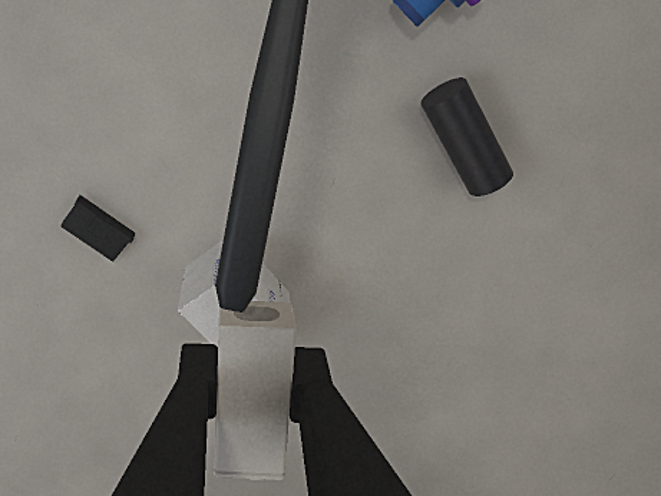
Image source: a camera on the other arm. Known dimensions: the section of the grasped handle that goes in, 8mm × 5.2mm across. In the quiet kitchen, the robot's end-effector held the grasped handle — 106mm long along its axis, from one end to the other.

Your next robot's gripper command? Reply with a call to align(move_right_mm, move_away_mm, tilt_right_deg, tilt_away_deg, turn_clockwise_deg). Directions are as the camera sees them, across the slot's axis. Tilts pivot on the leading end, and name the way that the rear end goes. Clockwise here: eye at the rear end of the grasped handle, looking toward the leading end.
align(4.9, 8.9, -8, -12, -8)
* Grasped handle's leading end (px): [231, 308]
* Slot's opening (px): [256, 313]
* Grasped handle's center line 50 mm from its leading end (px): [283, 37]
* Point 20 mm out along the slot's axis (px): [261, 221]
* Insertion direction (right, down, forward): [0.01, 0.90, 0.43]
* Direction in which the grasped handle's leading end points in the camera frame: [-0.16, 0.96, 0.24]
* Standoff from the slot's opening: 5.3 mm
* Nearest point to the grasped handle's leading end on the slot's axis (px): [257, 290]
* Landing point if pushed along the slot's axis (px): [231, 332]
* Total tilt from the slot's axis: 15°
